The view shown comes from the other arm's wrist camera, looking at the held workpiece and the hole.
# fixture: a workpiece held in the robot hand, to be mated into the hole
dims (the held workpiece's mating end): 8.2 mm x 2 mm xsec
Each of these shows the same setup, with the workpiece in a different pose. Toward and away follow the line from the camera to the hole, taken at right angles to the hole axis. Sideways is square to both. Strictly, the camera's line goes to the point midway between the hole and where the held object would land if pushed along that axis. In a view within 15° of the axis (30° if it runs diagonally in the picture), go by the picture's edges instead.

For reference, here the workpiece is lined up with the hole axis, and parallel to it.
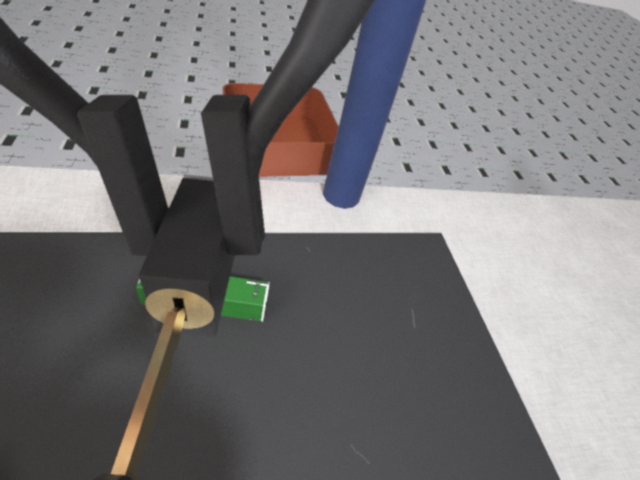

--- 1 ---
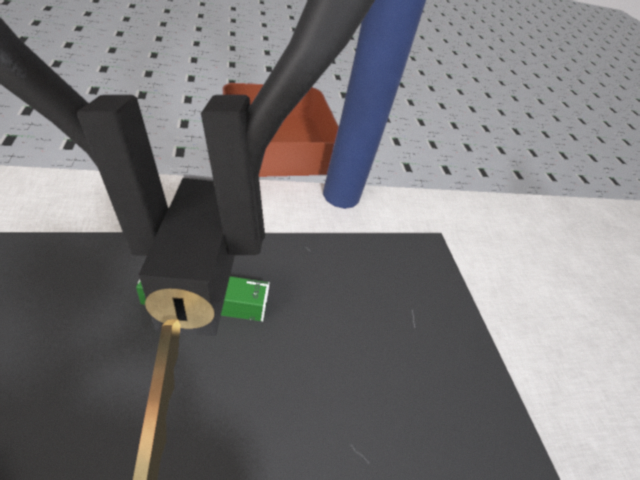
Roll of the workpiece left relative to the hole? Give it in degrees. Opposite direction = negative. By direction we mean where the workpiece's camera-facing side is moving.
5
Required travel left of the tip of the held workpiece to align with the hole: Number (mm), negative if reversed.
-0.3
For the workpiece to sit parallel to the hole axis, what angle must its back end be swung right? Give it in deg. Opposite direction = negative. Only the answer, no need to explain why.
-7
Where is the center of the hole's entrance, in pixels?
(180, 309)
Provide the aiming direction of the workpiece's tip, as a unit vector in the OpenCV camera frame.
[-0.10, -0.73, 0.67]

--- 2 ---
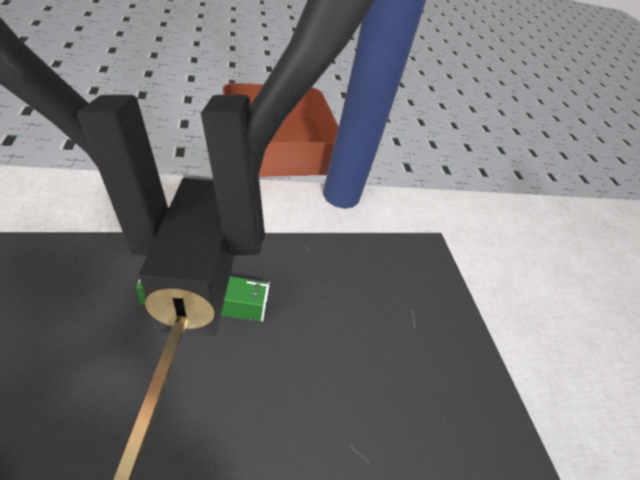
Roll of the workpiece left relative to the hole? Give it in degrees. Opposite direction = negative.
-12
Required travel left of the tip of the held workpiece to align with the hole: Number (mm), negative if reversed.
1.1
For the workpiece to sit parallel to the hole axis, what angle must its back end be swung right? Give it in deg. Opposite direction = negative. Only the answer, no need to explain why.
3
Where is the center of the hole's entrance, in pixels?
(180, 309)
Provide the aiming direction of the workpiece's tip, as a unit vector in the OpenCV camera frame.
[0.07, -0.72, 0.69]

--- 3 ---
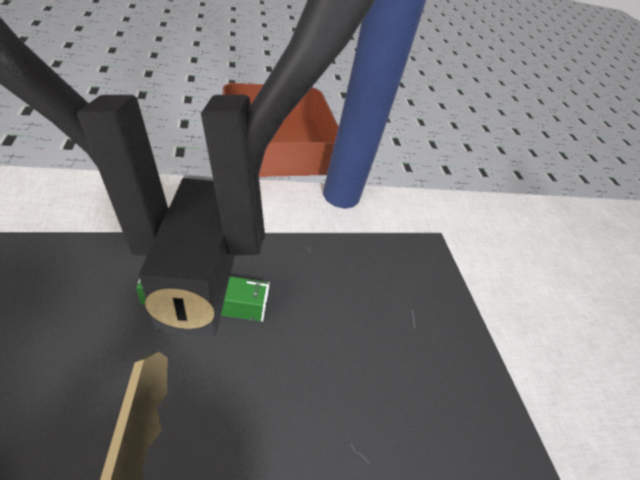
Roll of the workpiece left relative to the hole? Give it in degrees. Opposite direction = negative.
31
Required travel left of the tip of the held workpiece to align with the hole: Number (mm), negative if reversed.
-1.1
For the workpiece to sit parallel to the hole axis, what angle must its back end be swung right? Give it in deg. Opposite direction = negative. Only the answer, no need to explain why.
-4
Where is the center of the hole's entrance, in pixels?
(180, 309)
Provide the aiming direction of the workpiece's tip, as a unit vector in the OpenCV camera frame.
[-0.07, -0.69, 0.72]

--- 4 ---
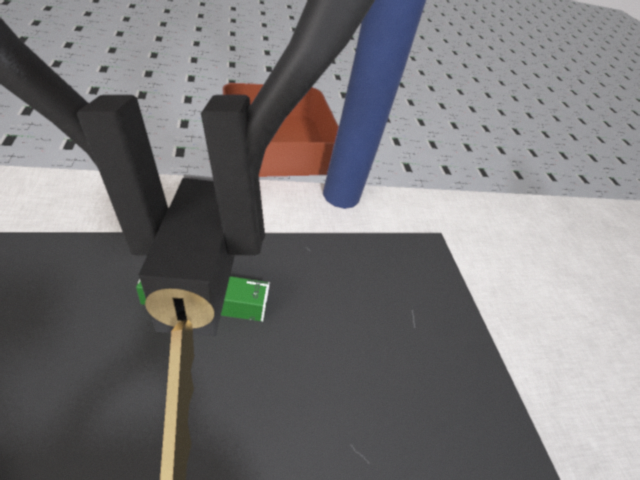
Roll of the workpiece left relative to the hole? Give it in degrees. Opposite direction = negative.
13
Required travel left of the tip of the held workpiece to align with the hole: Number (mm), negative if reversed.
1.8
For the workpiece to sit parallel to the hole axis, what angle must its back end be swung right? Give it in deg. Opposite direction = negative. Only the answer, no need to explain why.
-13
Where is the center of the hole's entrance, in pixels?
(180, 309)
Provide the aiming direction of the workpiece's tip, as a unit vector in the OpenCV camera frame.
[-0.12, -0.84, 0.52]

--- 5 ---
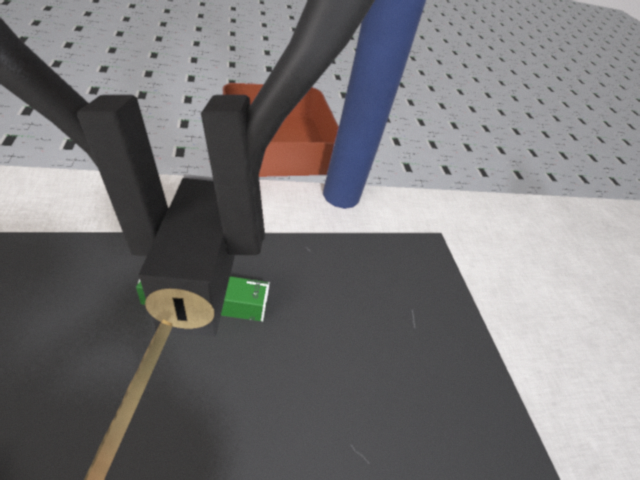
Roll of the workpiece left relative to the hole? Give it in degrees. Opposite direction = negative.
-25
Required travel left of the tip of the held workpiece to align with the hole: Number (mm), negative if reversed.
-1.8
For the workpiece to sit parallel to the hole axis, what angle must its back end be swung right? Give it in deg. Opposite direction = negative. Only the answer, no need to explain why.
5
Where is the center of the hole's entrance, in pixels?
(180, 309)
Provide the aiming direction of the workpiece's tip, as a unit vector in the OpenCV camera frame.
[0.04, -0.59, 0.81]

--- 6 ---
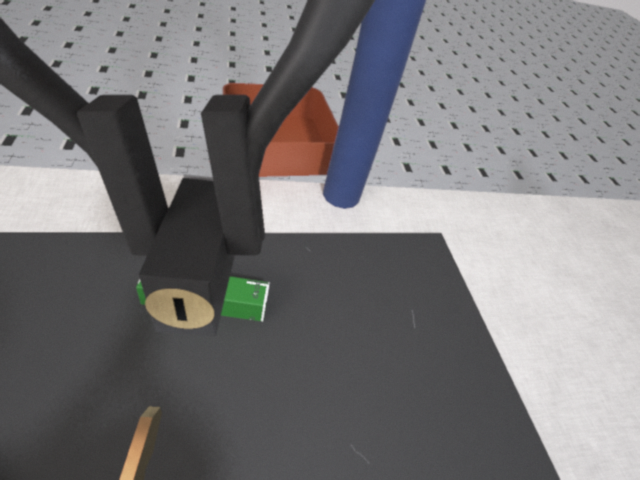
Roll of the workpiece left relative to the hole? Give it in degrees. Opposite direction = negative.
0
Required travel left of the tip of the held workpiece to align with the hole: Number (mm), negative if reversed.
1.3
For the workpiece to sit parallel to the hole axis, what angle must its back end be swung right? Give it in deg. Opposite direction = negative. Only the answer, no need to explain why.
0
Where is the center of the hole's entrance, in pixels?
(180, 309)
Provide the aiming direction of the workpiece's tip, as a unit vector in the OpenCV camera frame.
[0.01, -0.69, 0.72]

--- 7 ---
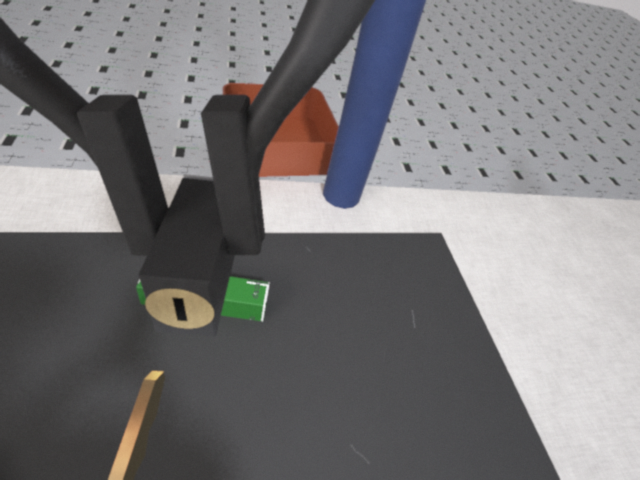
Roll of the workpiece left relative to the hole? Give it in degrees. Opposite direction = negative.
0
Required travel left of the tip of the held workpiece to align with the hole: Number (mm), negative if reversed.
0.0
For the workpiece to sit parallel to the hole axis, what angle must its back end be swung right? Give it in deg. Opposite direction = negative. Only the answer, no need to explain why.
0
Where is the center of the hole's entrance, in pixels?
(180, 309)
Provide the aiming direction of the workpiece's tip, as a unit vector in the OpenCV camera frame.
[0.02, -0.70, 0.72]
